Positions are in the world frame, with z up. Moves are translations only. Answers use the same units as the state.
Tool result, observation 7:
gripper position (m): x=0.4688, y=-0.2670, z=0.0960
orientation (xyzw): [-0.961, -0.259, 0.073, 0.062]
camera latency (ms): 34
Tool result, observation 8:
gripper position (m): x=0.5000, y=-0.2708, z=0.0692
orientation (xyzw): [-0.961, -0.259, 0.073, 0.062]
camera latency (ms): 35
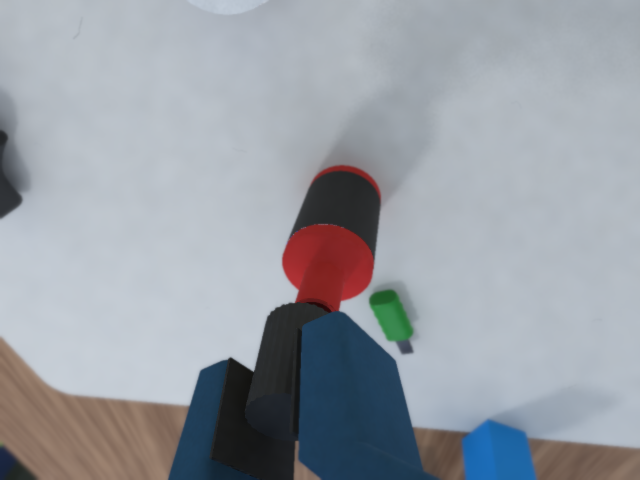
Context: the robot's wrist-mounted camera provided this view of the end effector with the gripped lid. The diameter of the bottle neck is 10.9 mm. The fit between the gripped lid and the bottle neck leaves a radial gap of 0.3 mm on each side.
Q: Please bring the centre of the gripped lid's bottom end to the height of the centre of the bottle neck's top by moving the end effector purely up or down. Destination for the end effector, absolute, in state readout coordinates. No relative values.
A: x=0.5000, y=-0.2708, z=0.0635
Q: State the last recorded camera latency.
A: 35 ms
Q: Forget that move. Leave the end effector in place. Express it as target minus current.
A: x=0.0000, y=0.0000, z=0.0000
